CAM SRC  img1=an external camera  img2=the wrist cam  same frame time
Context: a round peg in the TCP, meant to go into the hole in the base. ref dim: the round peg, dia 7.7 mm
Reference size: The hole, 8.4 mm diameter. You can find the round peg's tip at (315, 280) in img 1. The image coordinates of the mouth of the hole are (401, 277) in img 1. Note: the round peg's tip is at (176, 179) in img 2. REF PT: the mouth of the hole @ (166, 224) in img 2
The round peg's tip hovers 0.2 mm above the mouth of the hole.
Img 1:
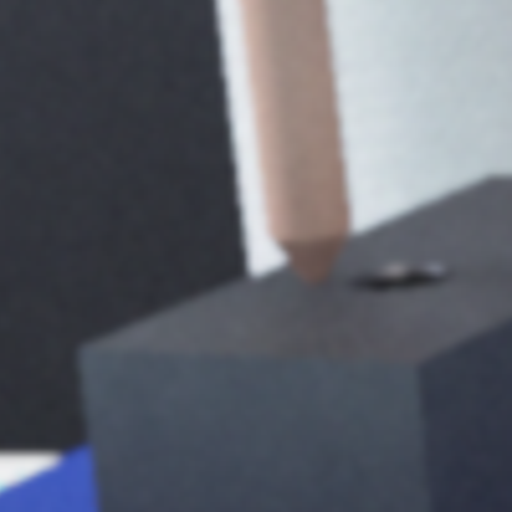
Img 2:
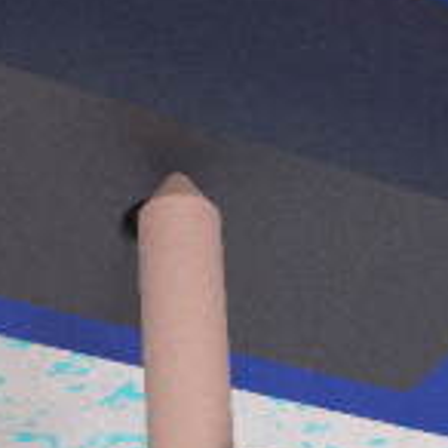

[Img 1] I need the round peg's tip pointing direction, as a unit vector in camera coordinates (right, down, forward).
[0.08, 0.96, 0.26]
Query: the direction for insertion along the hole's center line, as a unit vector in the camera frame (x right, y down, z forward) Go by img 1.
[0.07, 0.97, 0.22]
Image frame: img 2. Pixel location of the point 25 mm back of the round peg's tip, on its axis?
(188, 408)
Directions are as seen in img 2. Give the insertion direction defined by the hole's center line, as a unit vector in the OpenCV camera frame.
[-0.12, -0.90, 0.42]
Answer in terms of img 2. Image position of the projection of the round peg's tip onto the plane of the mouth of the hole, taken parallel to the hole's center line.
(176, 177)
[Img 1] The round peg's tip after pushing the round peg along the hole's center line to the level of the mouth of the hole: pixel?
(315, 282)
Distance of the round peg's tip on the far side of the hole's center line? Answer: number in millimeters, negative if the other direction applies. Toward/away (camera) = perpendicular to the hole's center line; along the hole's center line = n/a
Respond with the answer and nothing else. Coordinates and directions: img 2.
-7.3
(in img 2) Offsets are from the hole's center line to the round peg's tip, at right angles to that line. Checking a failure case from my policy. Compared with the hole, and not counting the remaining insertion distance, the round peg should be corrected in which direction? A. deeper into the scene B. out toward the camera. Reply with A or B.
A
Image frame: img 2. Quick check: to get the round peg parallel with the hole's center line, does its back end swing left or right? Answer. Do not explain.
right
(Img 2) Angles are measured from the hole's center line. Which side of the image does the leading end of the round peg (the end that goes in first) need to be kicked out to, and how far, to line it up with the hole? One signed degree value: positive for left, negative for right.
2°
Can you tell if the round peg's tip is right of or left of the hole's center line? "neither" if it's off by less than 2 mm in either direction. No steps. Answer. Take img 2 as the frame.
neither
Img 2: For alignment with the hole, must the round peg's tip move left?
yes
